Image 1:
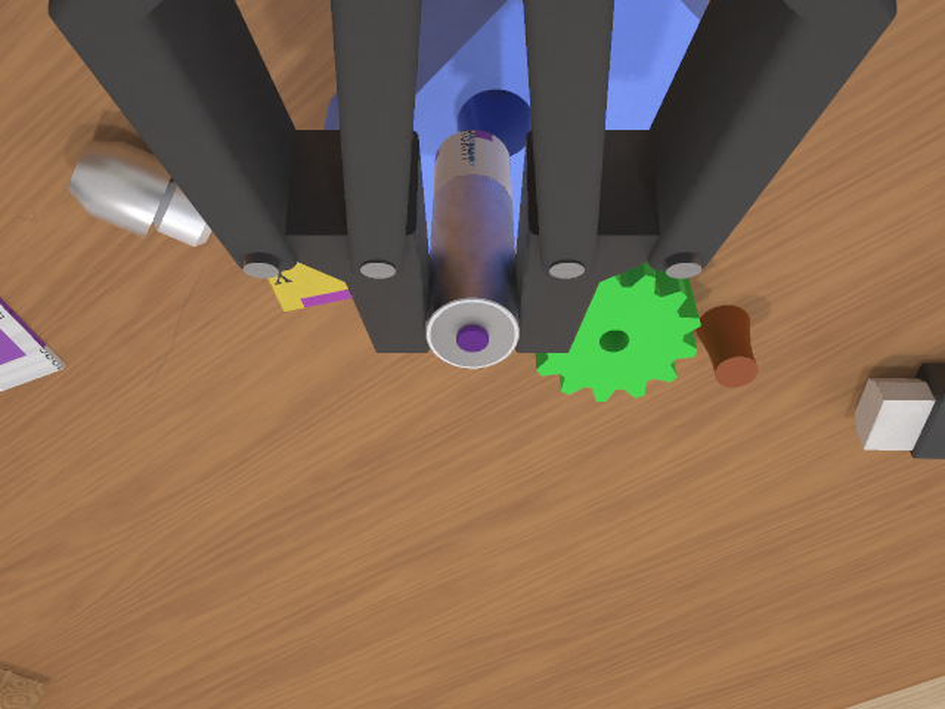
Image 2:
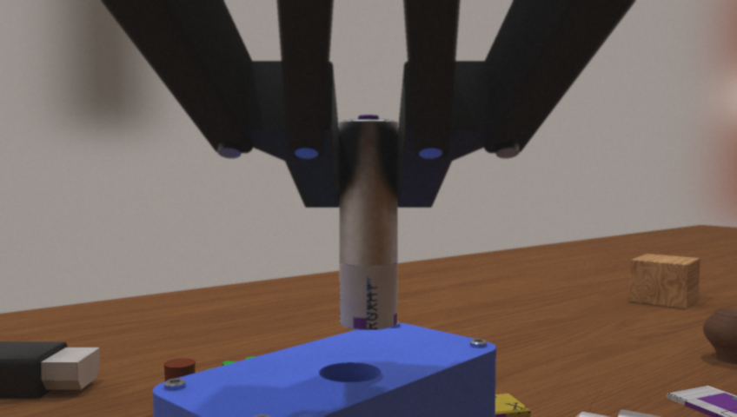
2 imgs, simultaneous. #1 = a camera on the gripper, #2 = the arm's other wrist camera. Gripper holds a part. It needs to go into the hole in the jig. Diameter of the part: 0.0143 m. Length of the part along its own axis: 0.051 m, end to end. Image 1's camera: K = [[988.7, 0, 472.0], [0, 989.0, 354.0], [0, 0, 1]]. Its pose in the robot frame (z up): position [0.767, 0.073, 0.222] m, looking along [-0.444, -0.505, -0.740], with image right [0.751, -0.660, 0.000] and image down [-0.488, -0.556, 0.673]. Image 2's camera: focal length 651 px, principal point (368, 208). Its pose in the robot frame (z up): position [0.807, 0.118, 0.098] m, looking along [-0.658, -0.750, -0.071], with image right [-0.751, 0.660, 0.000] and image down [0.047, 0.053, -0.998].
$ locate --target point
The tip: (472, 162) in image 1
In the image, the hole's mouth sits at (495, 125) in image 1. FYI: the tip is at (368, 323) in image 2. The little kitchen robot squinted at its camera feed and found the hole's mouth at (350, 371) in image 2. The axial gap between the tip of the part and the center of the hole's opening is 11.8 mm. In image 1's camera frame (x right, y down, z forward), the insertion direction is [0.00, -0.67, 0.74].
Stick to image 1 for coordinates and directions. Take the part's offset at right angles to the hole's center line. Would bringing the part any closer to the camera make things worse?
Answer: No
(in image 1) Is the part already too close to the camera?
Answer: No
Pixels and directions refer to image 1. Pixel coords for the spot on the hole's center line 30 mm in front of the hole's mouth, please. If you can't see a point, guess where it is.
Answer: (498, 210)
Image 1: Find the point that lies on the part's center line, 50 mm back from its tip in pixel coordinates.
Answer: (472, 335)
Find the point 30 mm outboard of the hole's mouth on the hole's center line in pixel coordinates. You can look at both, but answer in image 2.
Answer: (349, 251)
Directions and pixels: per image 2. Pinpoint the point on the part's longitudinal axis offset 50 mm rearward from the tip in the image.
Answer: (368, 120)
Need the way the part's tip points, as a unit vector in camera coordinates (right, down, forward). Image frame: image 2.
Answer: [0.00, 1.00, 0.07]
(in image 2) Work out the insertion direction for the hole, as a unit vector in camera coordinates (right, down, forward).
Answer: [0.00, 1.00, 0.07]
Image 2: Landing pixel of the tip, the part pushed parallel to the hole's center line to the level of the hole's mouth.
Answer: (368, 370)
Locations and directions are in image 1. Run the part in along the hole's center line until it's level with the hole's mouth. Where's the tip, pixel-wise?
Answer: (472, 130)
